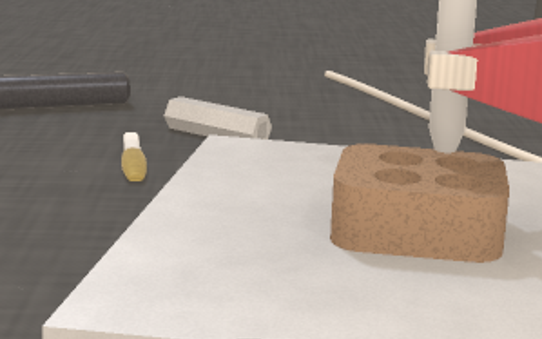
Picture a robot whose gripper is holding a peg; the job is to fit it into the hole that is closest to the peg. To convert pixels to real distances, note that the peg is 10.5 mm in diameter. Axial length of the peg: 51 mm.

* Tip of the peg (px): (445, 149)
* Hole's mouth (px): (458, 163)
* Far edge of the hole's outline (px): (458, 156)
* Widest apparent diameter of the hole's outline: 45 px
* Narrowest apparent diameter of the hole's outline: 14 px
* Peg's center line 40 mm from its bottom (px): (456, 13)
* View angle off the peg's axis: 73°
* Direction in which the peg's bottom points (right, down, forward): [-0.06, 0.96, 0.26]
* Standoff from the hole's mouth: 2.8 mm
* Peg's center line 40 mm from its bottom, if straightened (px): (456, 13)
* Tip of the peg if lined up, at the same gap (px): (458, 153)
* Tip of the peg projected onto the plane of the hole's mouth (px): (444, 158)
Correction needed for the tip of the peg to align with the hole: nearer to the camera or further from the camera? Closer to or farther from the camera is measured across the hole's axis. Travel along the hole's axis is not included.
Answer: Nearer
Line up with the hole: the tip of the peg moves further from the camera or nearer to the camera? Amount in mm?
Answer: Nearer, 2.9 mm
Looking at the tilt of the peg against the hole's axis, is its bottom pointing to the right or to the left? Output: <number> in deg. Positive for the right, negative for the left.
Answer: 0
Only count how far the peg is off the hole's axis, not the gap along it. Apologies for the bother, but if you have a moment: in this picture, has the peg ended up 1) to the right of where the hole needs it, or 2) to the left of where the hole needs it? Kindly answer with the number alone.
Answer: 2
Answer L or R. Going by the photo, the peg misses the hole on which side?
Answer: L
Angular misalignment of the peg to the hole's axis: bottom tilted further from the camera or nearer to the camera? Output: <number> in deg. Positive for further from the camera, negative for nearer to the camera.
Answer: 0
